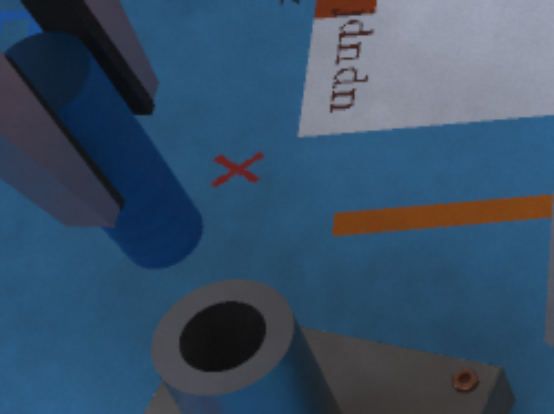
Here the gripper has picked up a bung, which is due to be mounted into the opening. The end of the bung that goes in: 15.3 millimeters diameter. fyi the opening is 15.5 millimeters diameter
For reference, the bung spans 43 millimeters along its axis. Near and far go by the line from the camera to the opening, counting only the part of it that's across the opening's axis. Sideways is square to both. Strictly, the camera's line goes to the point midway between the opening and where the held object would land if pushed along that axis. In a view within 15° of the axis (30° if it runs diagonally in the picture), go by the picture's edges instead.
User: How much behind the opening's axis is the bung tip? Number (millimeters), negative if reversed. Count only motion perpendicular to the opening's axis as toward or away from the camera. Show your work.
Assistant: Tip at (163, 234), opening at (222, 336)
Gap along the axis ≈ 29.2 mm
Pushed straight in, it lands at (221, 340)
Its miss has a component of 3.1 px toward the viewer
Scale that way ≈ 4.32 px/mm
Offset = 3.1 / 4.32 = 0.7 mm
Answer: -0.7

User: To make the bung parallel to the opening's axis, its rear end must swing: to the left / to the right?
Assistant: Right

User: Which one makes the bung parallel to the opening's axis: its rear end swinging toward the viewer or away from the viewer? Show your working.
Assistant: Tip at (163, 234)
30 mm back along its center line: (80, 127)
If it were straight, that would be at (96, 110)
The difference has a component of 7.4 px toward the viewer
At about 4.56 px/mm, that's 7.4 / 4.56 = 1.6 mm
Its rear end leans asin(1.6 / 30) = 3° that way, so its tip points away from the viewer
Answer: Away
